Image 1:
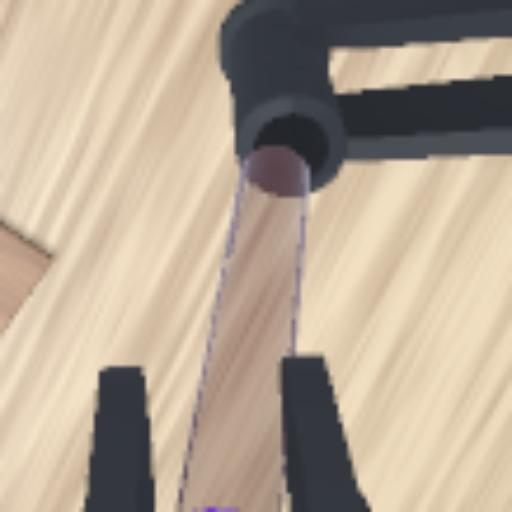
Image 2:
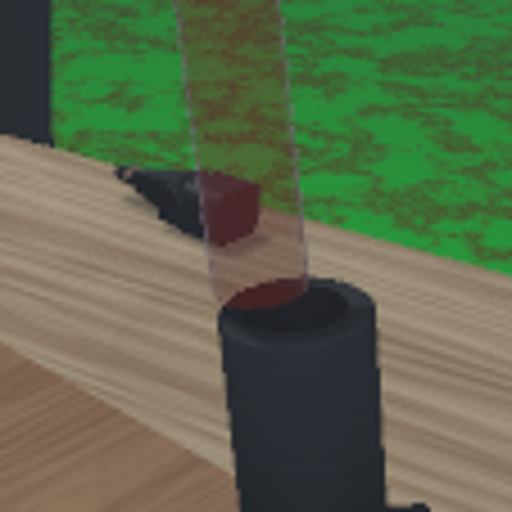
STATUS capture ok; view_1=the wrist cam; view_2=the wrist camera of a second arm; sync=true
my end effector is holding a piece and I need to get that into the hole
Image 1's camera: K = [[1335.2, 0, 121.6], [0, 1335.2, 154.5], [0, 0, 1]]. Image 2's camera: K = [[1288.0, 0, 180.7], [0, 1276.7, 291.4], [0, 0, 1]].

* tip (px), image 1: x=275, y=173
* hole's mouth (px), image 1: x=291, y=148
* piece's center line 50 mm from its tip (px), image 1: x=242, y=414
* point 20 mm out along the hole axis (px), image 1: x=303, y=220
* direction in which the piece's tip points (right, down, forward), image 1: [0.16, -0.43, 0.89]
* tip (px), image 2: x=261, y=293
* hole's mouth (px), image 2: x=295, y=308
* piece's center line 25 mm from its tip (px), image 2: x=228, y=10
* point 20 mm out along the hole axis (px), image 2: x=276, y=87
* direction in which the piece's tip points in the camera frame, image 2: [0.13, 0.94, 0.31]
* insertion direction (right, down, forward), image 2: [0.11, 0.90, 0.42]
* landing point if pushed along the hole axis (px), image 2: x=261, y=300
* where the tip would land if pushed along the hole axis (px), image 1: x=275, y=171
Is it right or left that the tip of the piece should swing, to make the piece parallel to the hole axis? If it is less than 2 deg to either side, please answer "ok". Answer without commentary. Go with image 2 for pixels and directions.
ok
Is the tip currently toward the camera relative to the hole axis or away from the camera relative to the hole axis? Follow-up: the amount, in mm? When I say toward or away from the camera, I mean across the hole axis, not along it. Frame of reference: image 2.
away, 2.3 mm
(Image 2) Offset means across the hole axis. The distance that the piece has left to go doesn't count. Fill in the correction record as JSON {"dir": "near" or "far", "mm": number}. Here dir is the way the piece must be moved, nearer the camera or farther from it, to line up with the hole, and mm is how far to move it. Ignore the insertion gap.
{"dir": "near", "mm": 2.3}
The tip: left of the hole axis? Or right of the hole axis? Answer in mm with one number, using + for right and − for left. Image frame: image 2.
-2.9
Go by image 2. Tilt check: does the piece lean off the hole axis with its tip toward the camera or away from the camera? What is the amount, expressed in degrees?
toward, 7 deg
